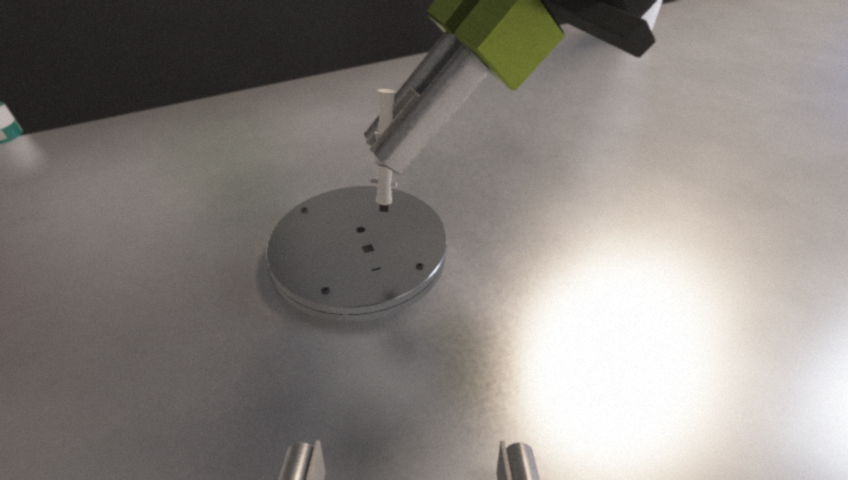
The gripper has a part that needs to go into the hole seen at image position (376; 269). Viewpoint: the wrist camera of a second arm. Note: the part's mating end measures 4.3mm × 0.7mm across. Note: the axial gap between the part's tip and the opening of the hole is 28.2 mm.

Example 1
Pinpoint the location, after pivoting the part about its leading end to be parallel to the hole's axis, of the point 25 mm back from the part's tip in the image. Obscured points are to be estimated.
(380, 164)
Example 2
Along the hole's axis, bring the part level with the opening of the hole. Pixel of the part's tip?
(386, 255)
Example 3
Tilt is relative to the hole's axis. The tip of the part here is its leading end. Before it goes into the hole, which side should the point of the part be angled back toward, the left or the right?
It should be angled back toward the right.
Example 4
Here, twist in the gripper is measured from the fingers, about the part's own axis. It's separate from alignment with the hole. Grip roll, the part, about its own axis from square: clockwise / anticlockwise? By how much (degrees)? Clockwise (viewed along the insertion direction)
Unclear from this view: somewhere between 42° clockwise and 6° clockwise. A closer look or another angle would help.
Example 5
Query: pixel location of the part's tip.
(383, 211)
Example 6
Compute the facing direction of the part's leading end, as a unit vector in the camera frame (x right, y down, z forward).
[-0.07, 0.80, 0.60]
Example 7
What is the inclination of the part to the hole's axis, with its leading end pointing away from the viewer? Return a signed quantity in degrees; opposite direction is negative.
-5
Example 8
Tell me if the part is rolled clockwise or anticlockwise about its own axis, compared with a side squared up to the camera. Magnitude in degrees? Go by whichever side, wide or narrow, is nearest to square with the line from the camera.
Can't tell exactly from this view: probably between 12° clockwise and 25° anticlockwise. I'd look again from closer, or from another side.
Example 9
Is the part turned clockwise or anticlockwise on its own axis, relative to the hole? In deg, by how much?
Can't tell exactly from this view: probably between 30° clockwise and 6° anticlockwise. I'd look again from closer, or from another side.
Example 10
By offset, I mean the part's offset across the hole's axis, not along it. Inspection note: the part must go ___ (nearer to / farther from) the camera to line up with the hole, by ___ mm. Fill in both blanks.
Nearer to, 8.9 mm
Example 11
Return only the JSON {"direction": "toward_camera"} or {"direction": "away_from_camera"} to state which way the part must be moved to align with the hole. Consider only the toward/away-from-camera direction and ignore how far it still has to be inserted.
{"direction": "toward_camera"}
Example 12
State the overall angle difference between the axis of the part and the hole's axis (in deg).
7
